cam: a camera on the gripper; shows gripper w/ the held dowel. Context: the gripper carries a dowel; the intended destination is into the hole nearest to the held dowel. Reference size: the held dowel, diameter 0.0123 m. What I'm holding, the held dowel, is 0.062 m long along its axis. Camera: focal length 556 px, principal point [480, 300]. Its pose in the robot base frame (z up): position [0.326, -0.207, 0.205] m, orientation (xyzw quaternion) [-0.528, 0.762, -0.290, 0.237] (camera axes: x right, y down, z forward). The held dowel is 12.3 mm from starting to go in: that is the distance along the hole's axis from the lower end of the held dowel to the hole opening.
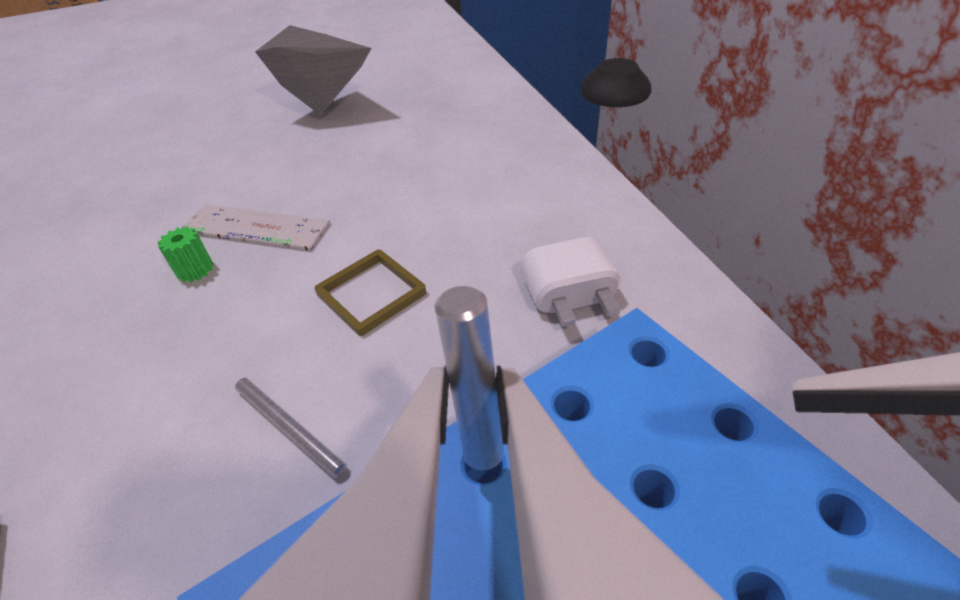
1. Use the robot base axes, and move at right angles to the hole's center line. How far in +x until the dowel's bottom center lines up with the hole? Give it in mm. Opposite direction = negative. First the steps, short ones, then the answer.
Move right ≈ -0.4 mm, along [-0.24, -0.97, 0.00]
Move away from the camera ≈ 3.6 mm, along [0.97, -0.24, 0.00]
x: -0.4 × -0.24 + 3.6 × 0.97 = 3.6 mm
Answer: 3.6
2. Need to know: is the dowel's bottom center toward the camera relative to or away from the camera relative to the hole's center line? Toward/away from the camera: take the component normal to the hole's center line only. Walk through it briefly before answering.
Bottom at [483, 454], hole at [483, 463]
Gap along the axis ≈ 12.3 mm
Pushed straight in, it lands at [485, 473]
Its miss has a component of 10.3 px toward the camera
Scale that way ≈ 2.89 px/mm
Offset = 10.3 / 2.89 = 3.6 mm
Answer: Toward
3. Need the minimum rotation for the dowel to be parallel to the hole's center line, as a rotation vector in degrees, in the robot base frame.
[0, -6, 0]
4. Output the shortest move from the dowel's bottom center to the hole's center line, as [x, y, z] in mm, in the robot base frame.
[3.6, -0.5, 0.0]
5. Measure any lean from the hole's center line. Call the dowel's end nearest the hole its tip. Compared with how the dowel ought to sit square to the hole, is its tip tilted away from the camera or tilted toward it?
Toward it
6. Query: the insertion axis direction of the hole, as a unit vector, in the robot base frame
[0.00, 0.00, -1.00]
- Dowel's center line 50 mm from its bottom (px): [465, 336]
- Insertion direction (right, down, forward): [0.05, 0.69, 0.72]
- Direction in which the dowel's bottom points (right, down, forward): [0.09, 0.76, 0.65]
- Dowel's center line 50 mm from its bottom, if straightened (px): [473, 350]
